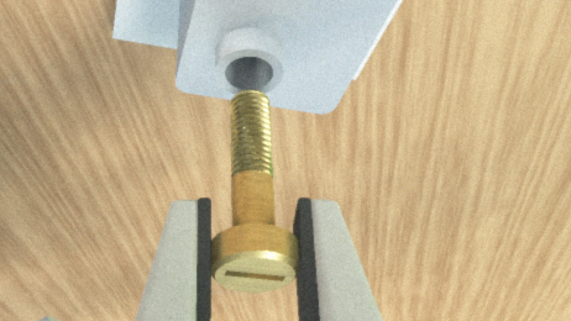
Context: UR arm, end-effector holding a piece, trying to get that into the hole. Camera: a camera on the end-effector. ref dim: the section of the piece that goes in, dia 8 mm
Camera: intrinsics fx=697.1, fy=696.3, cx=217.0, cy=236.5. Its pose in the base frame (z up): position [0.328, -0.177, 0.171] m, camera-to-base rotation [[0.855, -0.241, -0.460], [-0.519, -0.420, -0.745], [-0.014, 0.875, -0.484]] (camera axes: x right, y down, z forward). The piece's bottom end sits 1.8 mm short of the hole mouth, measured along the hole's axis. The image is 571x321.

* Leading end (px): (250,102)
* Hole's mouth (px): (249,73)
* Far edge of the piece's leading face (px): (250,114)
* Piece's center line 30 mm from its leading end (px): (253,235)
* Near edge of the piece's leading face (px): (249,89)
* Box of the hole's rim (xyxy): [224, 56, 273, 89]
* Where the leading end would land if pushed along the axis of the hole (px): (249,94)
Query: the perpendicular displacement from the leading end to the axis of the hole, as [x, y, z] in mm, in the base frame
[2.8, 5.4, 0.0]
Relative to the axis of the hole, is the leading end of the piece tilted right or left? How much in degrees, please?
Left, 0.8 degrees
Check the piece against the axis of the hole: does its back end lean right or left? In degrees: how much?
Right, 0.8 degrees
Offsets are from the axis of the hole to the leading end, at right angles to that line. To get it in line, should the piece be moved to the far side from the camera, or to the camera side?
To the camera side, 6.1 mm.
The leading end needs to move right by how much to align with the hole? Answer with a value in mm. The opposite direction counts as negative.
-0.1
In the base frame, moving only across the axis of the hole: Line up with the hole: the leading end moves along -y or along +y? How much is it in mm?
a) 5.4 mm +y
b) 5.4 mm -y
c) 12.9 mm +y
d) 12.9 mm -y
a
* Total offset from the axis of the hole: 6.1 mm
